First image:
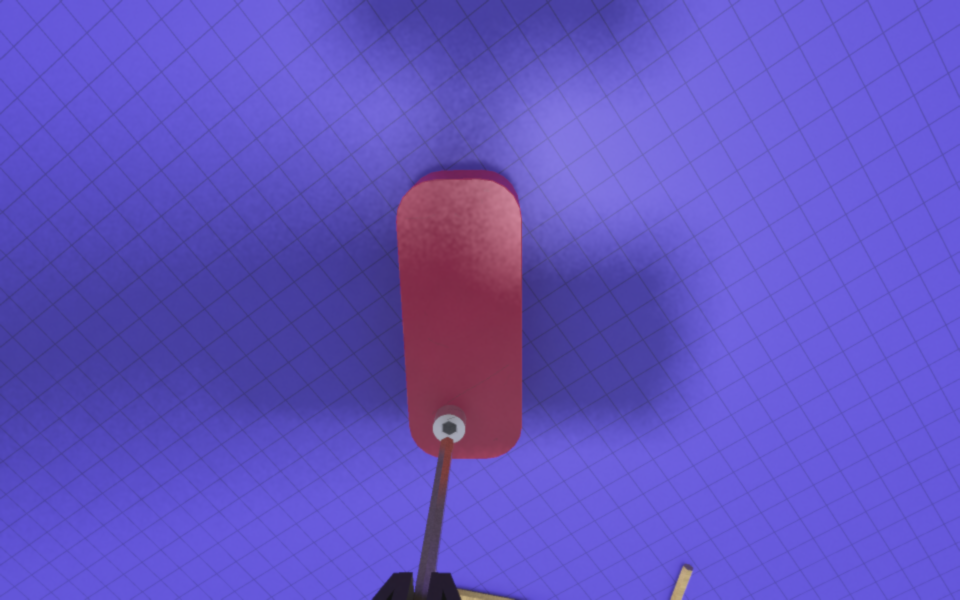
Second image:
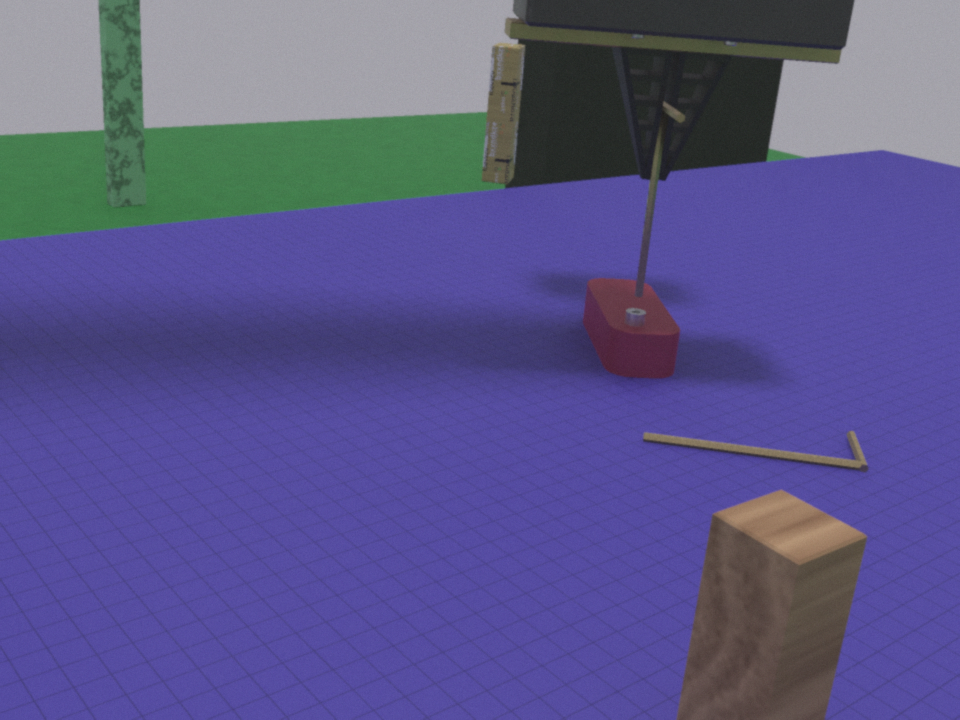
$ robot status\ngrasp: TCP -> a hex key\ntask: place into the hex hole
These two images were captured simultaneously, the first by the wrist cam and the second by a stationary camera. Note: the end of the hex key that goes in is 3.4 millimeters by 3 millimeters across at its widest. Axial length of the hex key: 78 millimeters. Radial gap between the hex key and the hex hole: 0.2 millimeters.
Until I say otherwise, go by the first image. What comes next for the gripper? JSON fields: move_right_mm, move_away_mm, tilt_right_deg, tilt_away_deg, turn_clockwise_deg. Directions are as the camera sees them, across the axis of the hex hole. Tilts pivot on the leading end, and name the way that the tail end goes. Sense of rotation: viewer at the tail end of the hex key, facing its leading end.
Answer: {"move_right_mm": -0.1, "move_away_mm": 0.1, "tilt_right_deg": 0, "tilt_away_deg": 0, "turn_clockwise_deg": 0}
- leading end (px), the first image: [447, 442]
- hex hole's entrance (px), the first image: [449, 429]
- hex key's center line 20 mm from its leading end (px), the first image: [439, 492]
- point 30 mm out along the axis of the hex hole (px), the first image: [437, 503]
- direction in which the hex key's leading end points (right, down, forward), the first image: [0.03, -0.31, 0.95]
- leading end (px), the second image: [638, 296]
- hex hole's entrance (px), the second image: [636, 311]
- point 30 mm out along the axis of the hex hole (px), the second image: [645, 240]
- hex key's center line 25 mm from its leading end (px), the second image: [646, 236]
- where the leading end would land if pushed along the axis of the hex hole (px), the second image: [636, 311]
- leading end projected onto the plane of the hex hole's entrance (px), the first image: [449, 428]
